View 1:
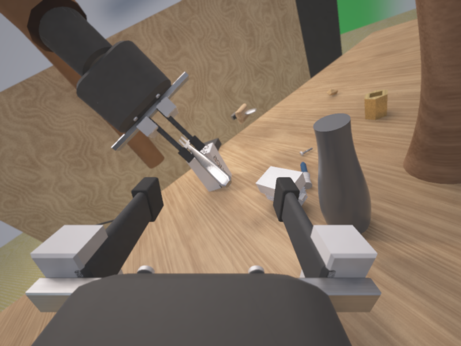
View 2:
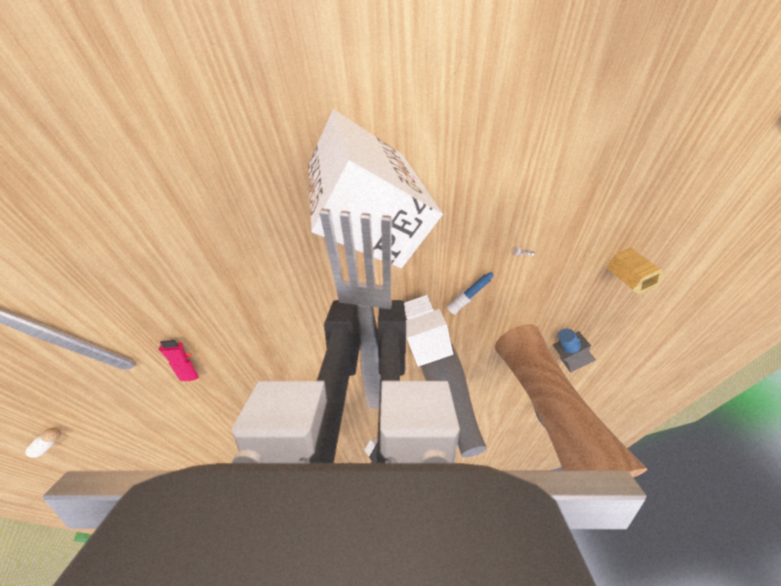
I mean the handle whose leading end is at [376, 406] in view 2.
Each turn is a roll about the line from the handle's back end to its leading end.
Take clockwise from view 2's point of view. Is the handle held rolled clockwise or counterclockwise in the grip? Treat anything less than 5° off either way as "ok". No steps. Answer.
clockwise
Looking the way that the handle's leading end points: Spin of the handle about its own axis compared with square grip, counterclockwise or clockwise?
clockwise
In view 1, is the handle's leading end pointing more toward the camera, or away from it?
toward
